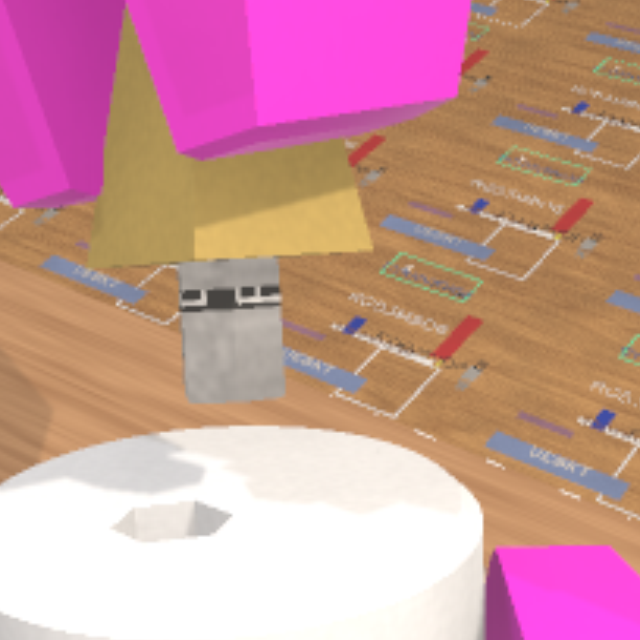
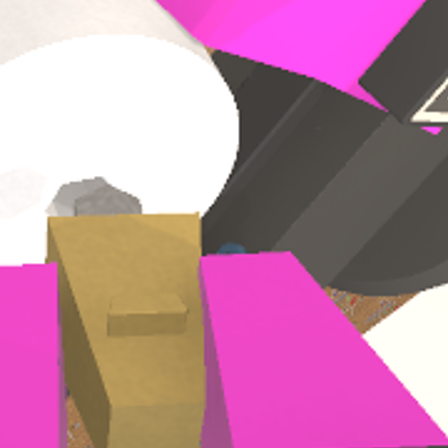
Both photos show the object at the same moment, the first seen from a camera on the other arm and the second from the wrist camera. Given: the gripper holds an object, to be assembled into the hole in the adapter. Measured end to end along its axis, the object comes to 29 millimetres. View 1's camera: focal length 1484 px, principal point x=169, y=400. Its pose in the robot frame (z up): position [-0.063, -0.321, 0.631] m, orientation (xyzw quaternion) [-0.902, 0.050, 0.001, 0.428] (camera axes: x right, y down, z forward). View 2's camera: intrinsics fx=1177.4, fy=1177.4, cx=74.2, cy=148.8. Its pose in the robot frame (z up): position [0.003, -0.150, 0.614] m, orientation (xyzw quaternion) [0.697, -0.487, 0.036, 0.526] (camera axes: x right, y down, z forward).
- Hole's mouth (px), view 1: x=170, y=517
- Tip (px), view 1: x=234, y=398
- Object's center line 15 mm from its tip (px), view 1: x=221, y=174
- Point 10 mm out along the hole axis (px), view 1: x=159, y=373
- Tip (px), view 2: x=105, y=212
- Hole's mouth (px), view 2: x=82, y=206
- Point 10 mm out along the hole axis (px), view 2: x=110, y=273
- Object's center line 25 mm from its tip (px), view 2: x=145, y=397
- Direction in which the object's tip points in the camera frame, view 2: [-0.11, -0.57, 0.81]
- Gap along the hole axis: 7.0 mm
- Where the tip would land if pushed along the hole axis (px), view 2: x=85, y=166
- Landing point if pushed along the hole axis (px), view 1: x=241, y=495

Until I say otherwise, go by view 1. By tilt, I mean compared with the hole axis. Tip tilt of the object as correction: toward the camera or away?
As correction, the tip should be tilted 12° away from the camera.

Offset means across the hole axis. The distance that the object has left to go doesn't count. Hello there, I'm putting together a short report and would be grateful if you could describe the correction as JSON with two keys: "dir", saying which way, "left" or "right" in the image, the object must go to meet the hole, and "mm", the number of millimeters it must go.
{"dir": "left", "mm": 4.9}

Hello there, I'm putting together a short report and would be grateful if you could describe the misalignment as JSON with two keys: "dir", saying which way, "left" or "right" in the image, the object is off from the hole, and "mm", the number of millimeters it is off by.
{"dir": "right", "mm": 4.9}

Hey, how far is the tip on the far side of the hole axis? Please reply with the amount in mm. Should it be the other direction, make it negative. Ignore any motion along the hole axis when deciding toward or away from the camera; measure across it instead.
+3.2
